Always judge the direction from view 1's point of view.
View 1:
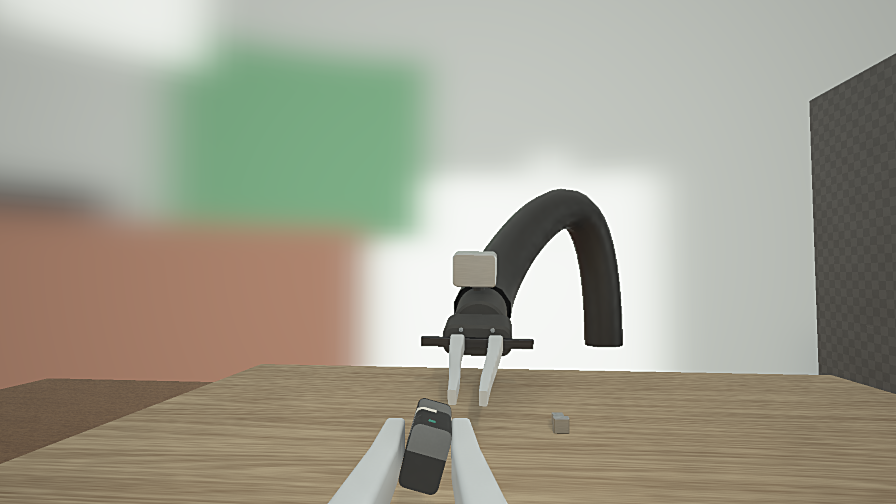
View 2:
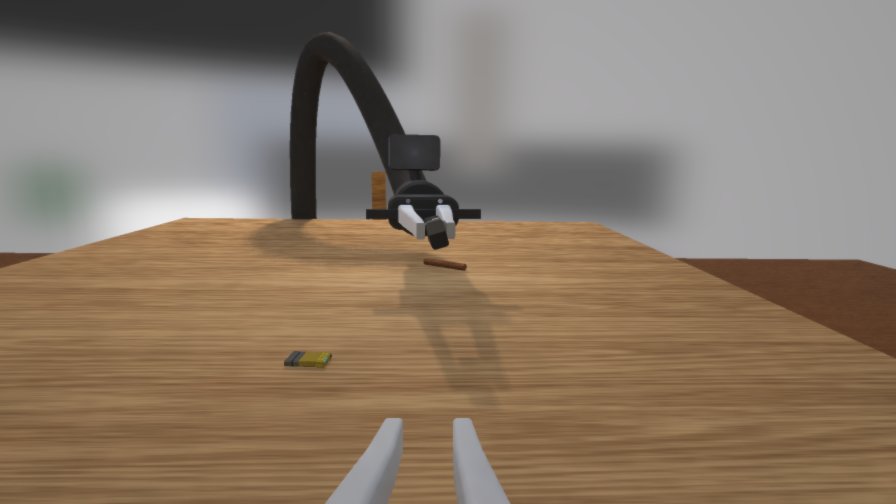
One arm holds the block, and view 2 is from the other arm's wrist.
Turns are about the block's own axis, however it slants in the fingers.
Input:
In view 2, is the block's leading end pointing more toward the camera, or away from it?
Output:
toward
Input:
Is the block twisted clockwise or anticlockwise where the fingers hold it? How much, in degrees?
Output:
15.5 deg clockwise
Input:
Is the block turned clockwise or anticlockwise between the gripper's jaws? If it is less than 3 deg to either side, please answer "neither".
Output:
clockwise
